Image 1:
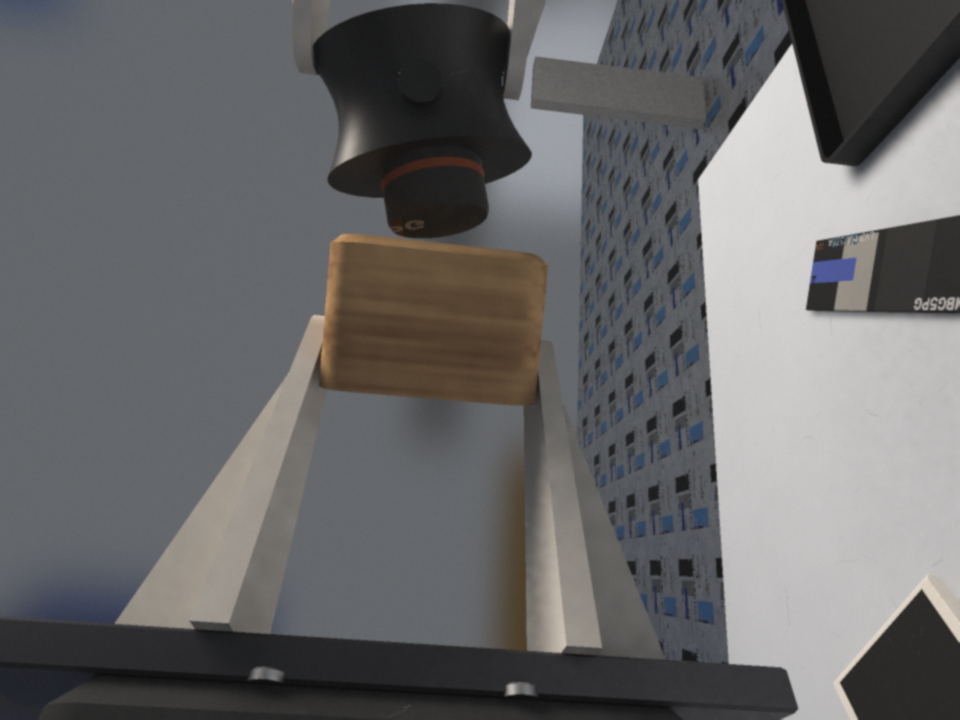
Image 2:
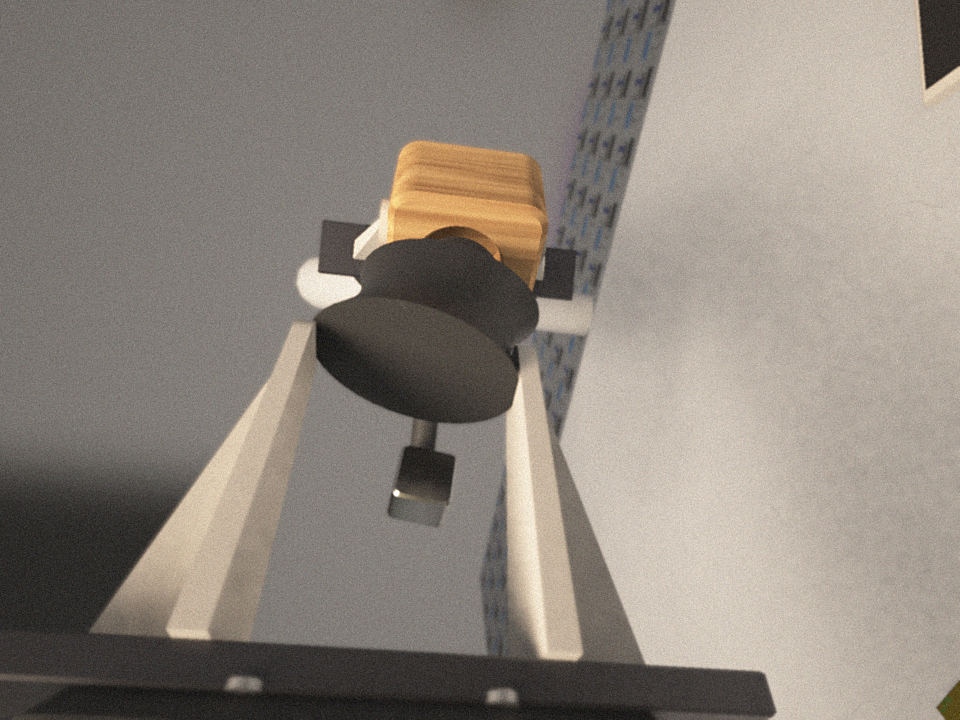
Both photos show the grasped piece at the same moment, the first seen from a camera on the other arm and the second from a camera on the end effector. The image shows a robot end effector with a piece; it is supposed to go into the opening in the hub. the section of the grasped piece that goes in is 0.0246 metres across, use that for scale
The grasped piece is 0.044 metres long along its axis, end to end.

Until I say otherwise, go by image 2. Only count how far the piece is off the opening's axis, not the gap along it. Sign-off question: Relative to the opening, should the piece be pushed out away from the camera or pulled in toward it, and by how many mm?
Out away from the camera, 2.6 mm
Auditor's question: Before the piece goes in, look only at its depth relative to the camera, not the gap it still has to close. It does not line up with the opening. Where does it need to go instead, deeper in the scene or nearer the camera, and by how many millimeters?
Deeper in the scene, 2.6 mm
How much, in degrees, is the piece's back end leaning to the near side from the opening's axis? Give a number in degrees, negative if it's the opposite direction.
10
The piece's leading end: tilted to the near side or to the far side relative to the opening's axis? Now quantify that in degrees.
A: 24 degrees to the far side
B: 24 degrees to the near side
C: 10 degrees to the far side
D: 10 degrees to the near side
C
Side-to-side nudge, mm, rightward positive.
-0.8 mm
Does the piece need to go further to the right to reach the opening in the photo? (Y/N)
N
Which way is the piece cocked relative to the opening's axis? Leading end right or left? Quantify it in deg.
right, 13 degrees
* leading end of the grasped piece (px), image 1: (439, 222)
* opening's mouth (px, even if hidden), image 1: (434, 255)
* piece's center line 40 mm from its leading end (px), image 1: (414, 65)
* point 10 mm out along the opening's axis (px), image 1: (438, 213)
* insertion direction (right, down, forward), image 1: [-0.09, 0.99, 0.04]
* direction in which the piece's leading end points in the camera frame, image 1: [0.16, 0.98, -0.09]
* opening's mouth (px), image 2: (458, 264)
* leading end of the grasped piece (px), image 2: (460, 275)
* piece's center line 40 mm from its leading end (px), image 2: (417, 354)
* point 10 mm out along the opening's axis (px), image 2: (457, 286)
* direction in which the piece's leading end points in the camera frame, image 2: [0.22, -0.57, 0.79]
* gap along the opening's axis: 8.4 mm
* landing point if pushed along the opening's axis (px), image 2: (461, 257)
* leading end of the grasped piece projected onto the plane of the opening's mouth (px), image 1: (436, 257)
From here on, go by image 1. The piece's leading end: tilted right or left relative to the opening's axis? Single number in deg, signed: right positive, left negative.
14
